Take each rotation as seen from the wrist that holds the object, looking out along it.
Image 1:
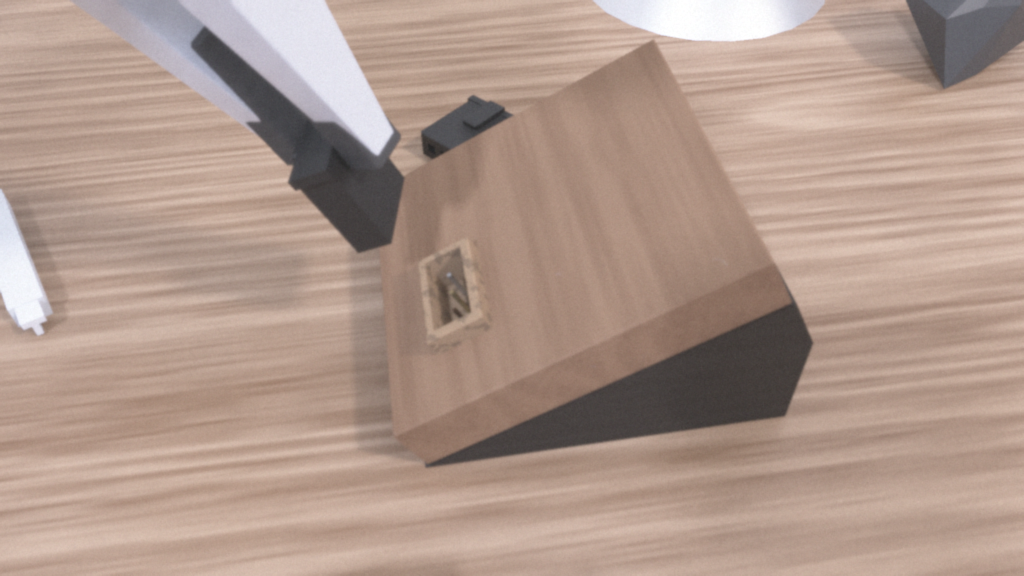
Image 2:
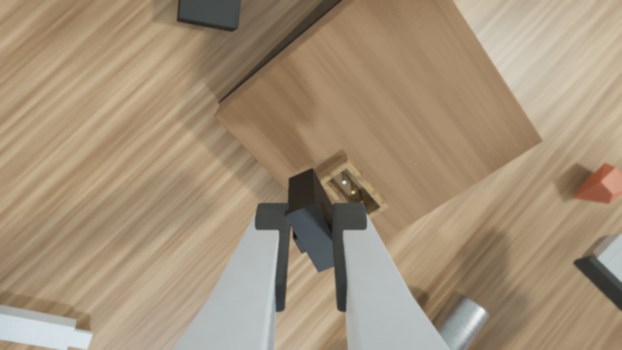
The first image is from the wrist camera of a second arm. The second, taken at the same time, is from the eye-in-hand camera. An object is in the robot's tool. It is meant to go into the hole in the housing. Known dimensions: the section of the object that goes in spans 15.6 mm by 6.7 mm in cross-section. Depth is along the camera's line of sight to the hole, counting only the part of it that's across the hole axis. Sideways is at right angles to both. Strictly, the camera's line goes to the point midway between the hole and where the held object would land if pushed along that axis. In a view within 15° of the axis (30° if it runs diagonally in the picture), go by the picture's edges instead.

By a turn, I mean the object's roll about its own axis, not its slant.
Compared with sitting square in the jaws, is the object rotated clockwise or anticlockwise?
anticlockwise
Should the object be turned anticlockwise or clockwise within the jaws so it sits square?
clockwise
